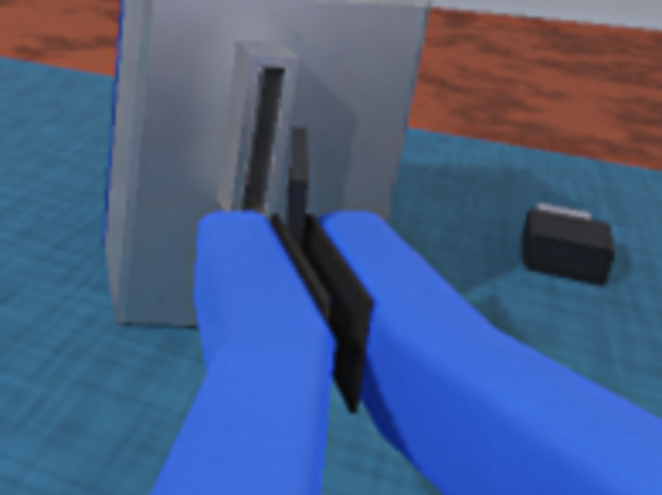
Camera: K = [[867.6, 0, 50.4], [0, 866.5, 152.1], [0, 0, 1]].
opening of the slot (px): (263, 143)
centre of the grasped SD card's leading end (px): (293, 201)
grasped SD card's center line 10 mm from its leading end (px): (292, 220)
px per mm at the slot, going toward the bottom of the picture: 5.6
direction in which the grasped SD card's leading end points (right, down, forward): [0.27, -0.23, 0.94]
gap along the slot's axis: 12.7 mm
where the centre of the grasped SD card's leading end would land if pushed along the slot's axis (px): (273, 172)
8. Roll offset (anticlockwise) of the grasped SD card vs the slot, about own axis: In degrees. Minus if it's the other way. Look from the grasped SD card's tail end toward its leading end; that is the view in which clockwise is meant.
3
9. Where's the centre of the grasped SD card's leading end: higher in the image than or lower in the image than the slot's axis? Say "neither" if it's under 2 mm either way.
lower
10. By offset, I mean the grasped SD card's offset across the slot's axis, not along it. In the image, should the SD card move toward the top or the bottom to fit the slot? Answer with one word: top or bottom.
top
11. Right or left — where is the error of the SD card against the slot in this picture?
Right
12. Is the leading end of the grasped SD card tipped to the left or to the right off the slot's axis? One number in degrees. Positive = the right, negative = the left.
16
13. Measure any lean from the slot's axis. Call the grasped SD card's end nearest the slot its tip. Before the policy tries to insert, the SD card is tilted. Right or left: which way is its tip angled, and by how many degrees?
Right, 16 degrees
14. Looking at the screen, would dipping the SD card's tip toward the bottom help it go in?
No
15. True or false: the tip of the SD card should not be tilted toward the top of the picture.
False
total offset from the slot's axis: 5.8 mm
